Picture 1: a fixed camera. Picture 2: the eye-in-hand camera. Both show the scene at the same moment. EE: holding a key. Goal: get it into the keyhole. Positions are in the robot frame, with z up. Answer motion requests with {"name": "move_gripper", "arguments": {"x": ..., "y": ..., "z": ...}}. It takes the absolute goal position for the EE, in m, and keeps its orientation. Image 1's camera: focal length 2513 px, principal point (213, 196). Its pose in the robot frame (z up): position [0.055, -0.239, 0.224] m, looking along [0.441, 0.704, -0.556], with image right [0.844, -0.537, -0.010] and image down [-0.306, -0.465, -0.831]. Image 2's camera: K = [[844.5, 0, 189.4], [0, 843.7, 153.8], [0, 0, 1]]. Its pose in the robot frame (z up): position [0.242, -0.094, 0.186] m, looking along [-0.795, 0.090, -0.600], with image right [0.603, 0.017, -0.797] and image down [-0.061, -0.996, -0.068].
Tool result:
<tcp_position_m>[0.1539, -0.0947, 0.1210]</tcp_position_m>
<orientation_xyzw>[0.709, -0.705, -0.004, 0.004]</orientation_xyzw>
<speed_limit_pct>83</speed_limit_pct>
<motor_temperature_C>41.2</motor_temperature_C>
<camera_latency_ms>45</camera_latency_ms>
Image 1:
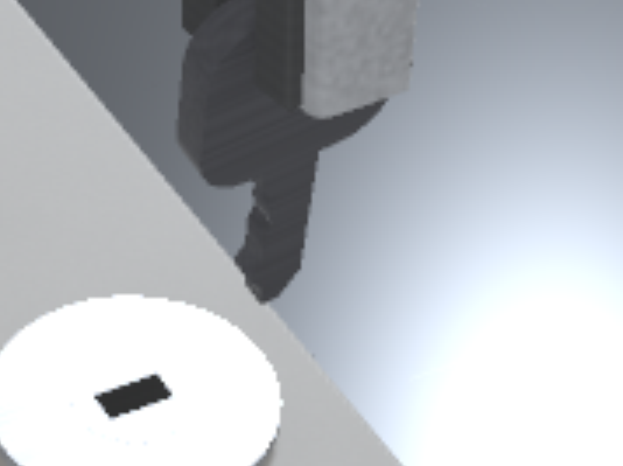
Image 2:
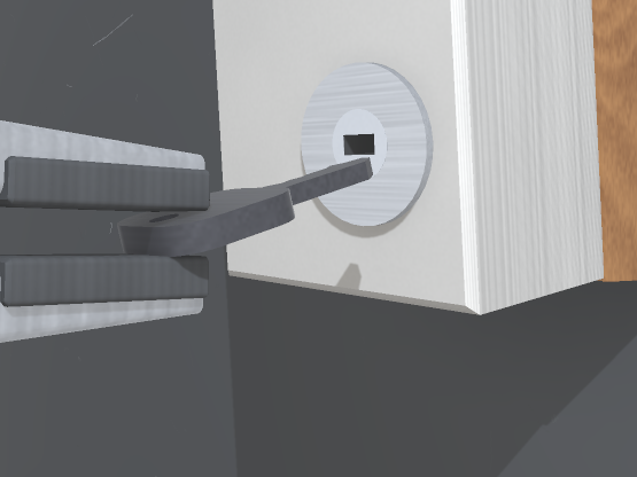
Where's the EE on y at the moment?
-0.0947
